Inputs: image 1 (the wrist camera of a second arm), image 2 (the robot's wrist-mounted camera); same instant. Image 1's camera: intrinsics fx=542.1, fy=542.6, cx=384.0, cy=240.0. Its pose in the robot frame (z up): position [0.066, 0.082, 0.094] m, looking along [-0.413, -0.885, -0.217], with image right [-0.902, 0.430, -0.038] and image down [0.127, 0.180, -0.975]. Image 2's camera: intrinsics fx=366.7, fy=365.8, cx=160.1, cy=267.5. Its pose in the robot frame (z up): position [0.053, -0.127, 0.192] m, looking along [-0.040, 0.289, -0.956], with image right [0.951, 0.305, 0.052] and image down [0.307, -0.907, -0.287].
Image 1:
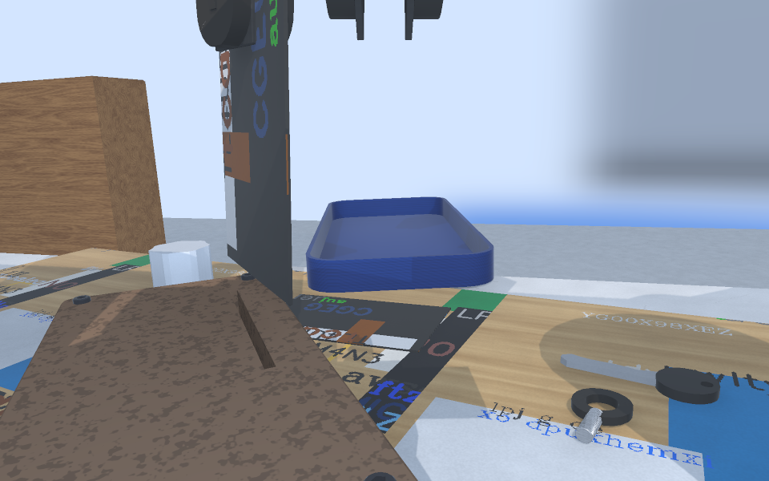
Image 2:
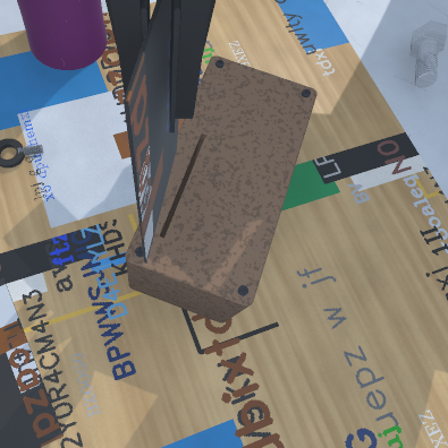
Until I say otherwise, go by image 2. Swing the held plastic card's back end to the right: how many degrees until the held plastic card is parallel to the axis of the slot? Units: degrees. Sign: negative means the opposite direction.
3
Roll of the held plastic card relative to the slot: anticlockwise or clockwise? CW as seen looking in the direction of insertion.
anticlockwise
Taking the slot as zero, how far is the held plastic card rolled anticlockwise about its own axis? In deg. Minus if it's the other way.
7
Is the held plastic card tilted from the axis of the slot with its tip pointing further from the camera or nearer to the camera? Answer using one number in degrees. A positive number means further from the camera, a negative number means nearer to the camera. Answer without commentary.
-1
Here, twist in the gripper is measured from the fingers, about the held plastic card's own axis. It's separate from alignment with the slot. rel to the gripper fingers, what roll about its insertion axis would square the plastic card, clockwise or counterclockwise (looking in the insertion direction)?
counterclockwise
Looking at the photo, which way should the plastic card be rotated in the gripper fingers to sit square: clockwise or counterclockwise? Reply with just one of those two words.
counterclockwise
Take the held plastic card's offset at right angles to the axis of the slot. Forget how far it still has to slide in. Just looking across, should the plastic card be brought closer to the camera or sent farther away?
farther away
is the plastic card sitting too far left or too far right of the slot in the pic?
too far left
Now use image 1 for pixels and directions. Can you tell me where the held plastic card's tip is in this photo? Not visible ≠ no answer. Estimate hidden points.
(255, 277)
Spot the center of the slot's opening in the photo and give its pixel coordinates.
(247, 321)
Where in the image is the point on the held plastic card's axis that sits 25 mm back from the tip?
(252, 182)
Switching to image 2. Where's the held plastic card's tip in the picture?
(161, 203)
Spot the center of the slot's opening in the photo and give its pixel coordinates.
(183, 183)
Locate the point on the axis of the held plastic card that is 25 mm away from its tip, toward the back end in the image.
(161, 169)
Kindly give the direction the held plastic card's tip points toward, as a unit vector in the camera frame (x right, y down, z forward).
[0.00, 0.31, 0.95]
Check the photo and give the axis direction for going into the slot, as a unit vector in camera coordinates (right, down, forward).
[-0.05, 0.29, 0.96]
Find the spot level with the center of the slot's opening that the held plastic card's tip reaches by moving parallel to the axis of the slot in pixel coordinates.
(160, 209)
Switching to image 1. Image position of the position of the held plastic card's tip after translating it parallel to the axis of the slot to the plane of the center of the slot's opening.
(257, 298)
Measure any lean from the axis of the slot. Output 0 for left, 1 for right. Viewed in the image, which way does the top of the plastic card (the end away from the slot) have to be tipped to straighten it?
0
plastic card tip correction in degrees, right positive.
3
